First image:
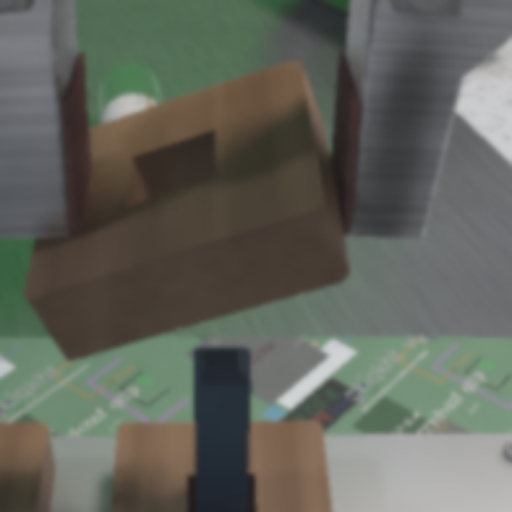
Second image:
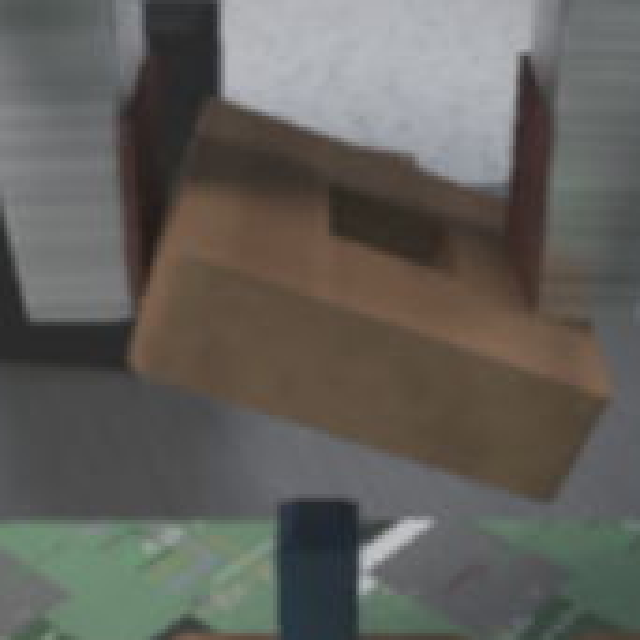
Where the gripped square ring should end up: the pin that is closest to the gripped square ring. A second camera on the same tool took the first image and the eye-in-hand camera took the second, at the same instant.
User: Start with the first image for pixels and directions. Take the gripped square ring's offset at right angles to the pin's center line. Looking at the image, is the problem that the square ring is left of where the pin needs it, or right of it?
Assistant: It's left of it.

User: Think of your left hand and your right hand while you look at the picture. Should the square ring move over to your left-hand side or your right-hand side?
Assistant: It should move over to the right-hand side.

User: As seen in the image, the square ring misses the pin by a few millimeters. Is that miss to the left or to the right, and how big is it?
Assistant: To the left, 2.5 mm

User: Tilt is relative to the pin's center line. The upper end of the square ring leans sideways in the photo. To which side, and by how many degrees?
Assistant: Left, 21°

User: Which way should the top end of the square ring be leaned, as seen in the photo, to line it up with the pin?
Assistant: Right

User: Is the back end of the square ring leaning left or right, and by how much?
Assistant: Left, 21°

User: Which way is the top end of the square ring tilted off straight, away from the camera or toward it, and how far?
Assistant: Toward the camera, 2 degrees

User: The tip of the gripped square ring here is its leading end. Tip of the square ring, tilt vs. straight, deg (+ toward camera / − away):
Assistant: -2°

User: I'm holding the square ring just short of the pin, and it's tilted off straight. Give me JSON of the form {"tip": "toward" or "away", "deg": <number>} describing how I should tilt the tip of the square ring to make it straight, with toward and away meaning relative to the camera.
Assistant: {"tip": "toward", "deg": 2}

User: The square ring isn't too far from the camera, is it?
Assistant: Yes, it is.

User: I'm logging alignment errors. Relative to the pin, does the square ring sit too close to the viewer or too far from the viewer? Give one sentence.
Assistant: It sits too far from the viewer.
